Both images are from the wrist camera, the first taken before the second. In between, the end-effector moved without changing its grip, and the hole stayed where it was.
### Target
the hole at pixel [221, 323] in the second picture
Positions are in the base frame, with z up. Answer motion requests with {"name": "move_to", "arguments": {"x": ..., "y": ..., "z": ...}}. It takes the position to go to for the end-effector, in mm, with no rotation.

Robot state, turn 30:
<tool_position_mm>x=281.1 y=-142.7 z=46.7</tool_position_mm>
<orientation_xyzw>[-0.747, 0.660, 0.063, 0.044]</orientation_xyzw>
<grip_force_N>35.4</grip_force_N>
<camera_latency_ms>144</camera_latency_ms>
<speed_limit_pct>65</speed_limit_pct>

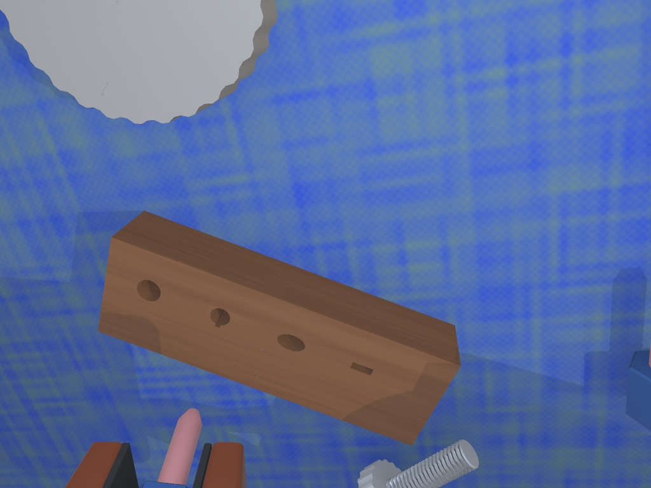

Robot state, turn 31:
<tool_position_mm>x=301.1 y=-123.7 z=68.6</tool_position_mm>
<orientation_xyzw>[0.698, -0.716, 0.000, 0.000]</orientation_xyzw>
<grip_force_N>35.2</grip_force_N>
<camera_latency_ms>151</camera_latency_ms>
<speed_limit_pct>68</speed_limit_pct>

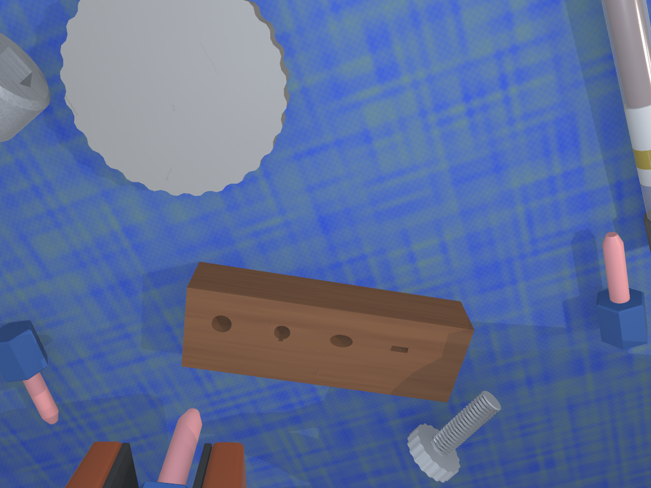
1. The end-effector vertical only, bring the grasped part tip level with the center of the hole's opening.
{"name": "move_to", "arguments": {"x": 301.1, "y": -123.7, "z": 33.5}}

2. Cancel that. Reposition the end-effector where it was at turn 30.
{"name": "move_to", "arguments": {"x": 281.1, "y": -142.7, "z": 46.7}}

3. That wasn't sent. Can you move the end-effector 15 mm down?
{"name": "move_to", "arguments": {"x": 301.1, "y": -123.7, "z": 53.6}}
